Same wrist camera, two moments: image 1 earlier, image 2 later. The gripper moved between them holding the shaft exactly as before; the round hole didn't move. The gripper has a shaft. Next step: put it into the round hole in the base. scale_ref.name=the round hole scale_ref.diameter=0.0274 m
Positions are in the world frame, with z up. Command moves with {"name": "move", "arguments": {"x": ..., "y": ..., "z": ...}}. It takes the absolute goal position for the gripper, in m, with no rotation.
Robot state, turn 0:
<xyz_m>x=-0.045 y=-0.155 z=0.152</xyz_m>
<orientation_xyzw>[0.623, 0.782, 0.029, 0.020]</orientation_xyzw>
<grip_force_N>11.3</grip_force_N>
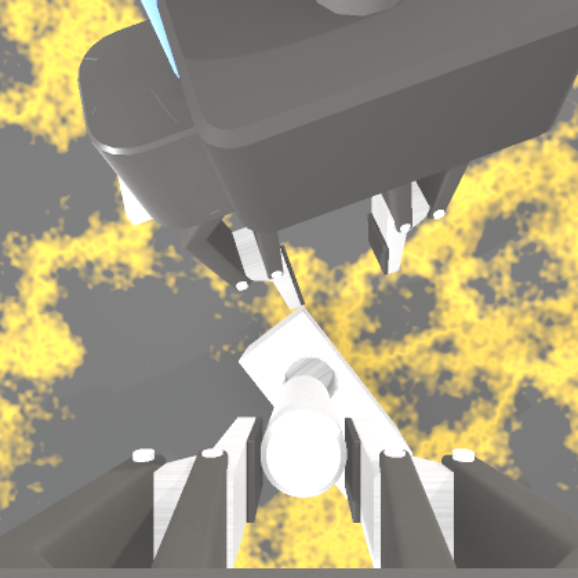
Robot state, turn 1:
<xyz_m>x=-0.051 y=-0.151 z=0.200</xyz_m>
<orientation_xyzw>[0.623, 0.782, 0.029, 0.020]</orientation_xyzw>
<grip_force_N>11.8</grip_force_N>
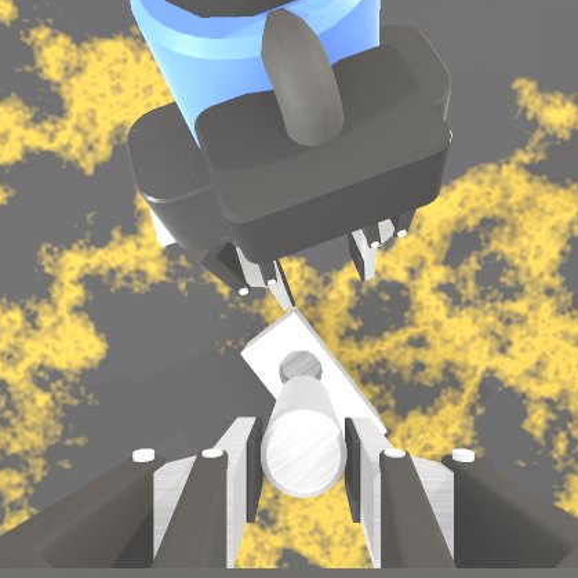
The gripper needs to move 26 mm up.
{"name": "move", "arguments": {"x": -0.051, "y": -0.151, "z": 0.226}}

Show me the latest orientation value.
[0.623, 0.782, 0.029, 0.020]
